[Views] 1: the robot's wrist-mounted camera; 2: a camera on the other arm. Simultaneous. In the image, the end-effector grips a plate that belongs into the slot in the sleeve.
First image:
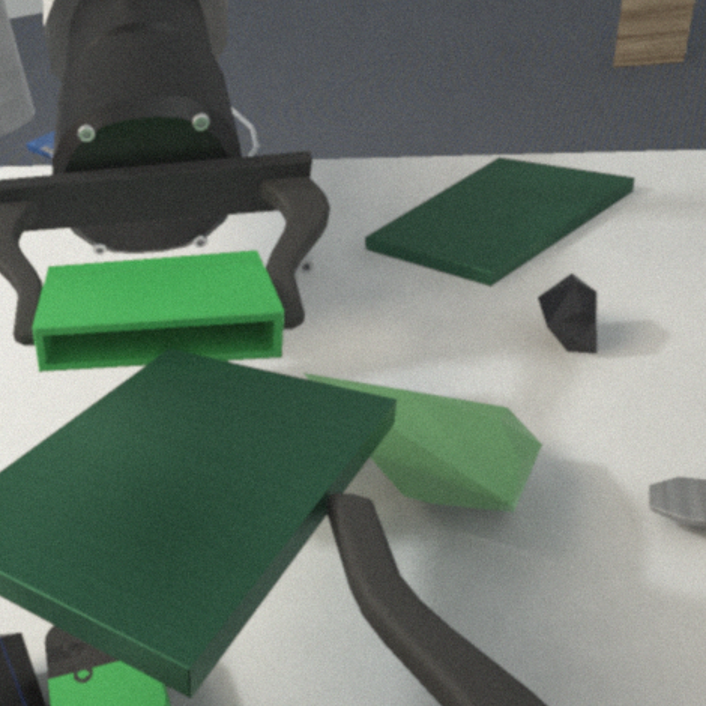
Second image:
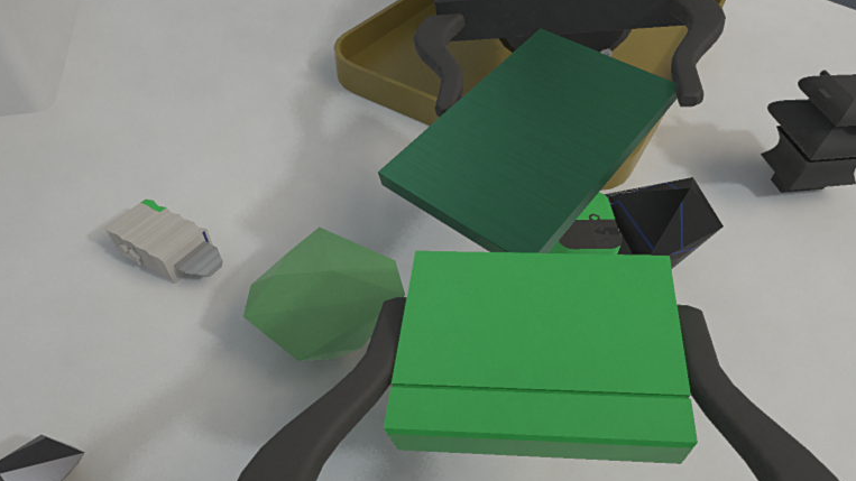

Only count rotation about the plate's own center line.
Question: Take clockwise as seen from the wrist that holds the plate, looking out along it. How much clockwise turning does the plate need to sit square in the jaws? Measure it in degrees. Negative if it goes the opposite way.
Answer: +4
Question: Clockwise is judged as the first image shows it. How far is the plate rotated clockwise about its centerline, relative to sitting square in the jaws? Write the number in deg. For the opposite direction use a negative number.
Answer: -4
